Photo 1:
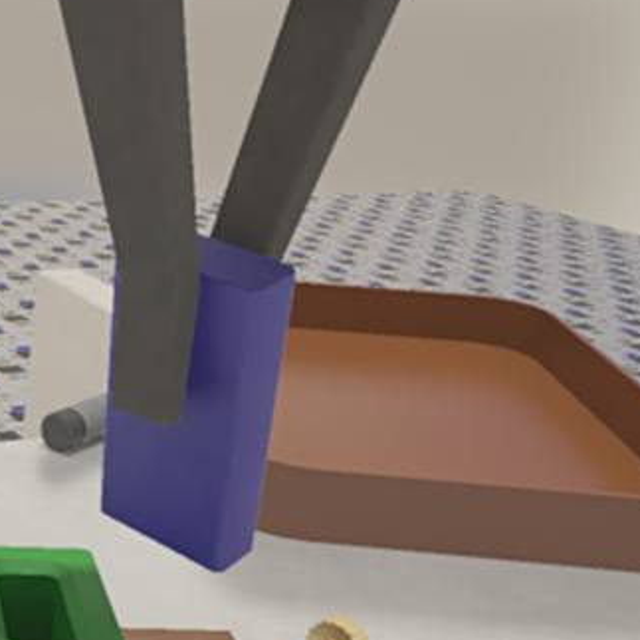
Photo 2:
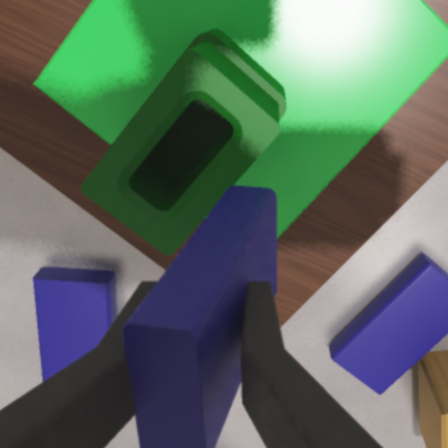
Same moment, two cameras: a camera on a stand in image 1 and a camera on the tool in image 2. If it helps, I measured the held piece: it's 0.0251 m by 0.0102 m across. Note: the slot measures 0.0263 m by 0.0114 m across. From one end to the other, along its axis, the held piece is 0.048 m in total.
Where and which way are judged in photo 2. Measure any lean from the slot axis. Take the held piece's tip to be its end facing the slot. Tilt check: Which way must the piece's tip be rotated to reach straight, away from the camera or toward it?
The tip must be rotated 9° away from the camera.

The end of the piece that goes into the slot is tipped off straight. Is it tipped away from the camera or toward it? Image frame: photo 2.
toward

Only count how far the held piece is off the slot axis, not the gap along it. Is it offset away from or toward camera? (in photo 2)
Away

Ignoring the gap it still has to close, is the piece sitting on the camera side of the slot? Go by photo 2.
No

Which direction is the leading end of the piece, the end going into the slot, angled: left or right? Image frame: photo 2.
right

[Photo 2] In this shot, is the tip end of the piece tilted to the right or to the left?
It's tilted to the right.

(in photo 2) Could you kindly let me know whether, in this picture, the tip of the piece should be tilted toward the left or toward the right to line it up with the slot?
The tip should be tilted toward the left.

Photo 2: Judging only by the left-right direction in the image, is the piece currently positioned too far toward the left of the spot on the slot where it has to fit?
No

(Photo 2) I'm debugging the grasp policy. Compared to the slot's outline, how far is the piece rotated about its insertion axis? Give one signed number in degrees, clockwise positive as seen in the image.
-41°
